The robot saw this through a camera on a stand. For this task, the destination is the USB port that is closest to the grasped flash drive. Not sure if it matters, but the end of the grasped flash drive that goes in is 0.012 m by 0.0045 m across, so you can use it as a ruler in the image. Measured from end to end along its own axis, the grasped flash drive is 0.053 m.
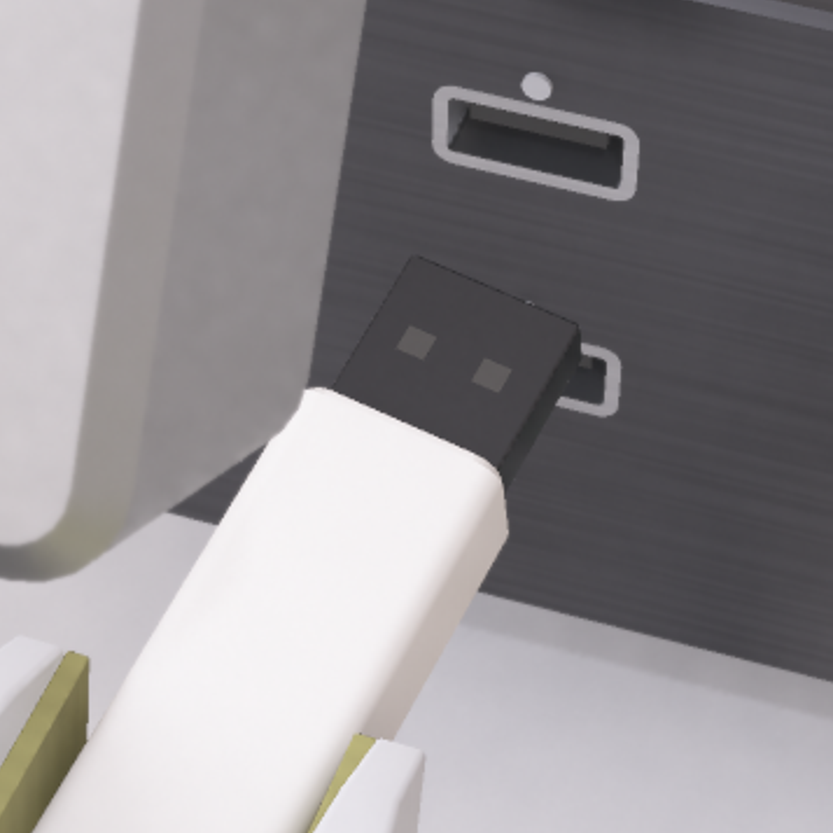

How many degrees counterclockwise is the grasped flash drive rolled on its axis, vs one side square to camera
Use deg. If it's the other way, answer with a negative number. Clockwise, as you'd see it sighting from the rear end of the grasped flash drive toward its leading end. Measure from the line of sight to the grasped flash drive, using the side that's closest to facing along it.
17

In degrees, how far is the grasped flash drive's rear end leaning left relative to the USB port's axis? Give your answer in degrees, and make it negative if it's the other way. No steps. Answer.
6

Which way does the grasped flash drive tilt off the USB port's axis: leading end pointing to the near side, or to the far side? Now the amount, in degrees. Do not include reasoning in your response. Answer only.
19 degrees to the near side

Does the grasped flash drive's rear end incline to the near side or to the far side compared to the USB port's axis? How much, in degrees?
19 degrees to the far side

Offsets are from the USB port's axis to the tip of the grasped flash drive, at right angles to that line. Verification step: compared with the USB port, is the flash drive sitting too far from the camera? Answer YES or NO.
NO

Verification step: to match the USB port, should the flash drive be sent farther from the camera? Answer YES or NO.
YES

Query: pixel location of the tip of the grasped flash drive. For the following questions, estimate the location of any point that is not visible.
[498, 304]

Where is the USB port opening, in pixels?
[534, 143]

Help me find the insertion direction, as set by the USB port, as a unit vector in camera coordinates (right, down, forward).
[0.29, -0.65, 0.71]

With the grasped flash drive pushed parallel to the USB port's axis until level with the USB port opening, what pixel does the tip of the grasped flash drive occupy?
[572, 137]
